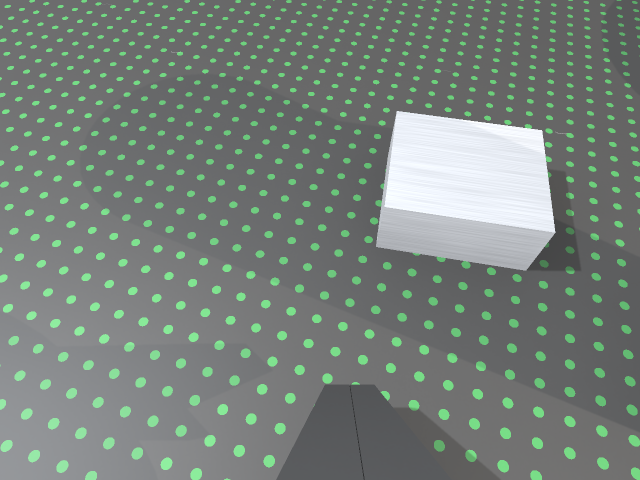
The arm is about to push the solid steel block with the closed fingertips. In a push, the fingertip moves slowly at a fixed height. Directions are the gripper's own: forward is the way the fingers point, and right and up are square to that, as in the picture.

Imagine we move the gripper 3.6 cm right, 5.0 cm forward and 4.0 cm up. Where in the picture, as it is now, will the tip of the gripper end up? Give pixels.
(446, 206)

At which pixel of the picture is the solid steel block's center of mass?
(459, 188)

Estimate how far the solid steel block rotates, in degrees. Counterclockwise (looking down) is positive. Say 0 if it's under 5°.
0
